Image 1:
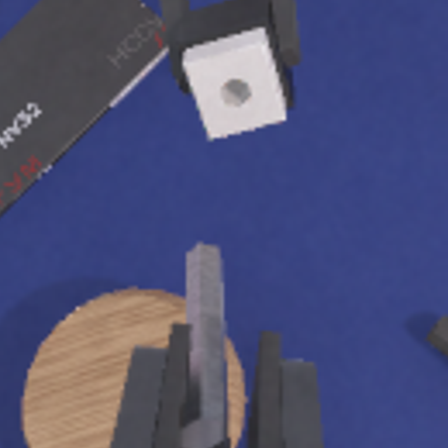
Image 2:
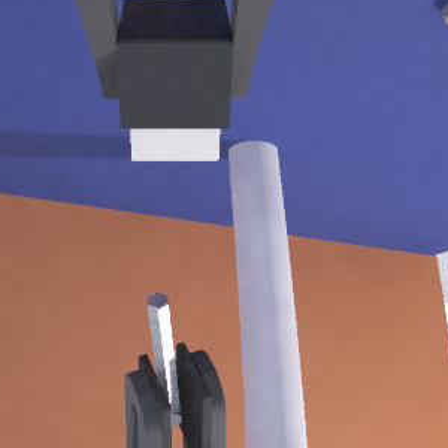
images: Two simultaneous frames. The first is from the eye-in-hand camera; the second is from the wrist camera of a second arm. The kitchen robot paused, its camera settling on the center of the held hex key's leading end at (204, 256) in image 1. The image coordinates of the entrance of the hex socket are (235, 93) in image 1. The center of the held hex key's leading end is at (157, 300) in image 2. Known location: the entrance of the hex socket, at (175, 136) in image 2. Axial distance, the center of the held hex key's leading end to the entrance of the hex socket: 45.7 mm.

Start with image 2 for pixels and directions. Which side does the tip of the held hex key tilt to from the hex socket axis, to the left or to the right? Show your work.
Tip at (157, 300)
30 mm back along its center line: (168, 388)
If it were straight, that would be at (159, 387)
The difference has a component of 8.7 px to the right
At about 4.06 px/mm, that's 8.7 / 4.06 = 2.1 mm
Its back end leans asin(2.1 / 30) = 4° that way, so its tip points to the left
Answer: Left
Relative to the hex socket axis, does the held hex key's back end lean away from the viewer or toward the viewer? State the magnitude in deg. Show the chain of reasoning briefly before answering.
Tip at (157, 300)
30 mm back along its center line: (168, 388)
If it were straight, that would be at (159, 387)
The difference has a component of 1.3 px toward the viewer
At about 3.6 px/mm, that's 1.3 / 3.6 = 0.4 mm
Its back end leans asin(0.4 / 30) = 1° that way, so its tip points away from the viewer
Answer: 1° toward
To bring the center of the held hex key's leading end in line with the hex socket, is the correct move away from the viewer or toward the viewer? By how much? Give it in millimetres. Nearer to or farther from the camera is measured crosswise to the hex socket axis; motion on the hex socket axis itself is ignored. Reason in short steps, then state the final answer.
Image 2: tip at (157, 300), hex socket at (175, 136)
Image 1: tip at (204, 256), hex socket at (235, 93)
Let g be the gap along the axis, d the offset away from image 2's camera, and s the offset to the right in image 2
s ≈ -4.2 mm
In image 2 it looks 36.6 mm out along the axis: 0.84 g - 0.55 d - 0.01 s = 36.6
In image 1 it looks 23.6 mm out along the axis: 0.43 g + 0.86 d - 0.29 s = 23.6
Solving: g = 45.6 mm, d = 3.2 mm
Answer: 3.2 mm toward
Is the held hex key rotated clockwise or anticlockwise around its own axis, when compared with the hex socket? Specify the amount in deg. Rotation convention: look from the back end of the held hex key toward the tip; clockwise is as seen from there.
4° clockwise
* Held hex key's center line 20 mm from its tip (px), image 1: (205, 344)
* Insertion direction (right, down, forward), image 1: [0.06, -0.59, 0.81]
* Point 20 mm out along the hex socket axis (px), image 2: (175, 220)
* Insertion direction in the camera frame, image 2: [-0.02, -0.87, -0.48]
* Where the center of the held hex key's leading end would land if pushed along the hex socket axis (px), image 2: (152, 127)
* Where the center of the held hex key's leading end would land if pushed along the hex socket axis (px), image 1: (218, 114)
